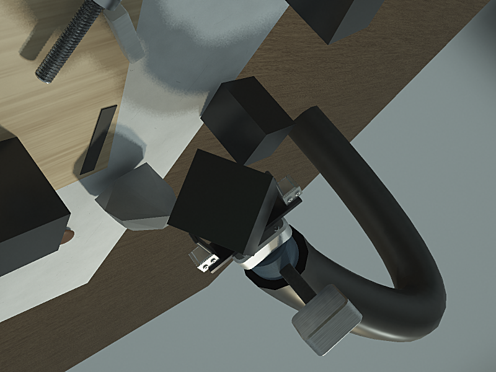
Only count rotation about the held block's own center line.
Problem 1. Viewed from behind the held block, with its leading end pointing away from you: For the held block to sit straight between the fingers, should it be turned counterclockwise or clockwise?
Counterclockwise
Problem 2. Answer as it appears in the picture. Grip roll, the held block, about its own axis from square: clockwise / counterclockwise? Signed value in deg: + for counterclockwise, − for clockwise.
30.2
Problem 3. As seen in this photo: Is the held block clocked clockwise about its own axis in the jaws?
No
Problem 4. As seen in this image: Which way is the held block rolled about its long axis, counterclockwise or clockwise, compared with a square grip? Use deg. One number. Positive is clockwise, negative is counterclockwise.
-30.2
